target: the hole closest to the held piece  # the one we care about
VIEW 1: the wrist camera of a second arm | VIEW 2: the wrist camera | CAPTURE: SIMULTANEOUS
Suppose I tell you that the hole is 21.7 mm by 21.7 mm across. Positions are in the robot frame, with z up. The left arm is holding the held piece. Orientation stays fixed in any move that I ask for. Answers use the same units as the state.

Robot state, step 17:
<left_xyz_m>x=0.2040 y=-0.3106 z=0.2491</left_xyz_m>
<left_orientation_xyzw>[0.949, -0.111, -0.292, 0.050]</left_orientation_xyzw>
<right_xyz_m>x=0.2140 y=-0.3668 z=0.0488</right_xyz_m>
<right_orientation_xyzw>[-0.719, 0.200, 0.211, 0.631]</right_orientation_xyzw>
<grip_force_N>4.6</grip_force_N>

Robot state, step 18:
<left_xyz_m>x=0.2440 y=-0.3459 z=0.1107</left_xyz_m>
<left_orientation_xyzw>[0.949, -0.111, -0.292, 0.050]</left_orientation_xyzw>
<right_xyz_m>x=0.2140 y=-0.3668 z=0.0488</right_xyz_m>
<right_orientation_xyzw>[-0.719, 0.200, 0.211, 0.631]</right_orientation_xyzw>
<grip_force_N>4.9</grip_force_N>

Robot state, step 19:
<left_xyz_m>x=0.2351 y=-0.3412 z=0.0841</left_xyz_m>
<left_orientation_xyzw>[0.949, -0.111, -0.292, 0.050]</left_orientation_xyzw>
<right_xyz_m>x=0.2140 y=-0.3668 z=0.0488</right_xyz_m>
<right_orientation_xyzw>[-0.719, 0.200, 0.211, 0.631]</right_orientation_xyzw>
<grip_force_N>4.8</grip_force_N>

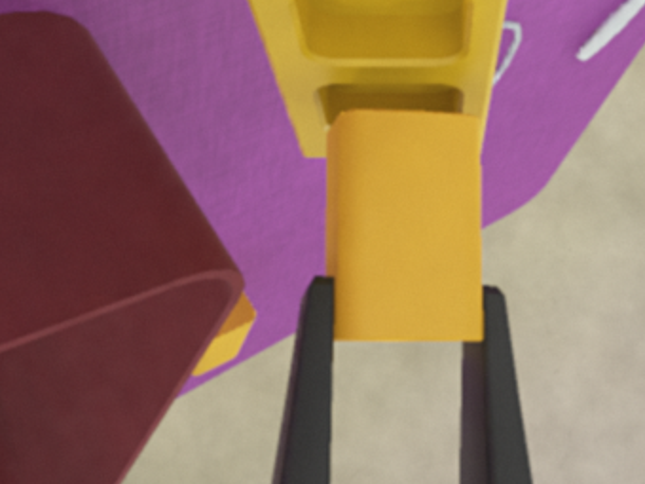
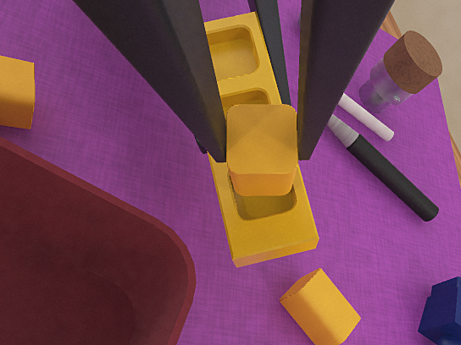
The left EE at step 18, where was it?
x=0.2440 y=-0.3459 z=0.1107
